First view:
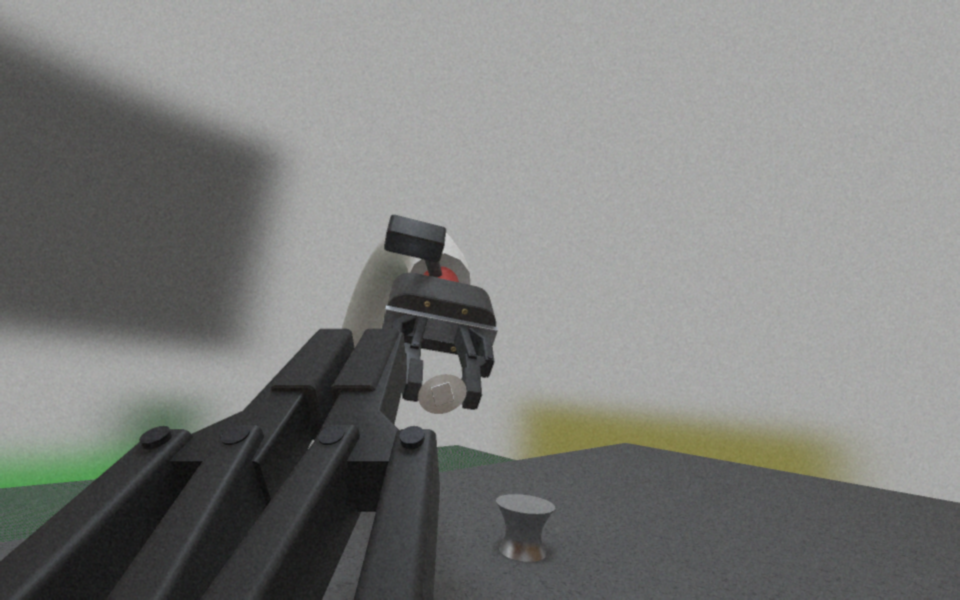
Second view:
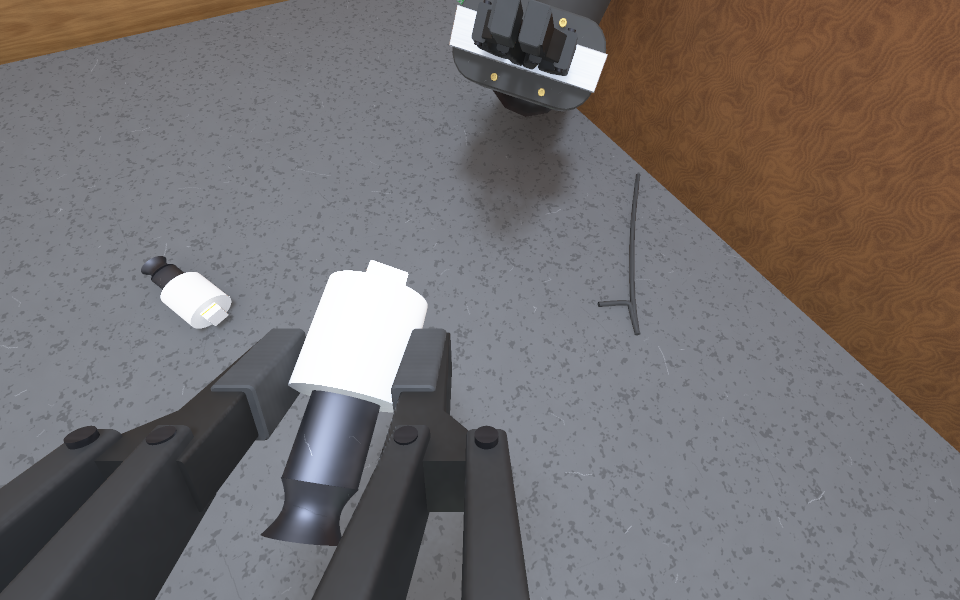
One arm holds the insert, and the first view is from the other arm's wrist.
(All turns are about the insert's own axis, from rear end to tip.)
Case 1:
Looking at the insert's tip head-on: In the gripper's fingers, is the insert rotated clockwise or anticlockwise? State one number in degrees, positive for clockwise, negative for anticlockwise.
-26
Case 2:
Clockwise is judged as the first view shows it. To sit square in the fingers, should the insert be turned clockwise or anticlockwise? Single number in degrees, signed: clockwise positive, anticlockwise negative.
26
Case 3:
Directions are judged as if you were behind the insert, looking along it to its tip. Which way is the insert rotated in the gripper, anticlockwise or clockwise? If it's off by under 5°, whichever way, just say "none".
clockwise
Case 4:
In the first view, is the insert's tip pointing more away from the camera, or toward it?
toward
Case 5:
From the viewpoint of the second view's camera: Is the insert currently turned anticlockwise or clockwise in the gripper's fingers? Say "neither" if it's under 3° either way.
clockwise
